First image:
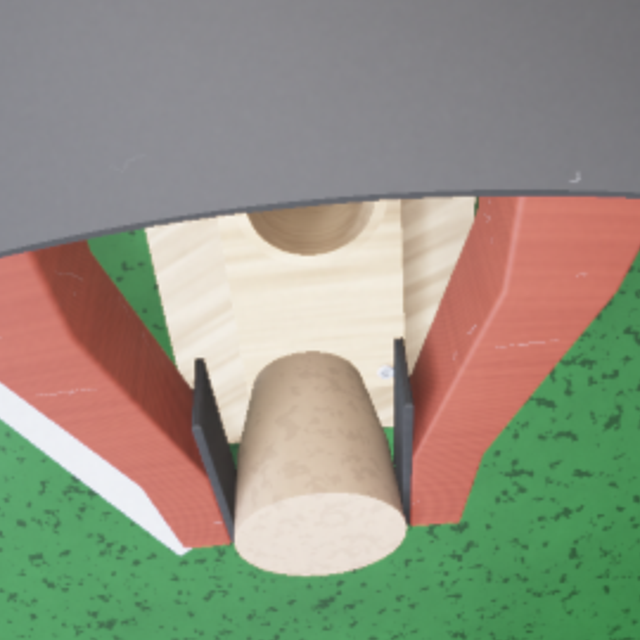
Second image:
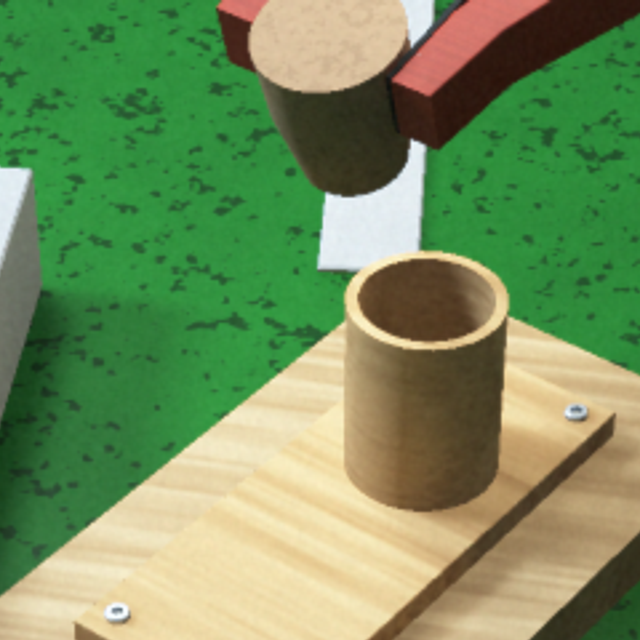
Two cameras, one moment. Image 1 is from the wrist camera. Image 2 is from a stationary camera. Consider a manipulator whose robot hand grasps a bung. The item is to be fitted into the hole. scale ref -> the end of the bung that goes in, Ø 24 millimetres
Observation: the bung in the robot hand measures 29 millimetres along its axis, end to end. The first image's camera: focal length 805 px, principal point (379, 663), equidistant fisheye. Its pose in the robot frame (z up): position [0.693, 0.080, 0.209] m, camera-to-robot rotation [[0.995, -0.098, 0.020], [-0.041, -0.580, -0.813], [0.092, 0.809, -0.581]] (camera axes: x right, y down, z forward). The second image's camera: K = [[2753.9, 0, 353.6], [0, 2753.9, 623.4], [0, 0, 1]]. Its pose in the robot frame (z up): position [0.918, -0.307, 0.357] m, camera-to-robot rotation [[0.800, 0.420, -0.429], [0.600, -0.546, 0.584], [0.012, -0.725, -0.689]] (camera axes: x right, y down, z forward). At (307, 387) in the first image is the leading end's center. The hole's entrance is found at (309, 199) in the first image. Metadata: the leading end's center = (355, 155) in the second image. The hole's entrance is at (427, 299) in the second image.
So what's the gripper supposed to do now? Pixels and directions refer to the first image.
Tilt the bung's tail end 17 degrees nearer to the camera, pivoting on its leading end. Shift the bung 2.1 mm to the right and 18.3 mm nearer to the camera. Then push it straight in.
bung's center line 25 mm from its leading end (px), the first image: (318, 516)
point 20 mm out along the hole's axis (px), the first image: (312, 240)
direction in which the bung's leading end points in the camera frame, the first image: [-0.11, -0.94, 0.32]
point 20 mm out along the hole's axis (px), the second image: (430, 207)
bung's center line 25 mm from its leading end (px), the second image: (331, 49)
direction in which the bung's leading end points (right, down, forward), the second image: [0.15, 0.53, 0.83]
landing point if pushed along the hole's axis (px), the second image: (352, 342)
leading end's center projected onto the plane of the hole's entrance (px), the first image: (303, 281)
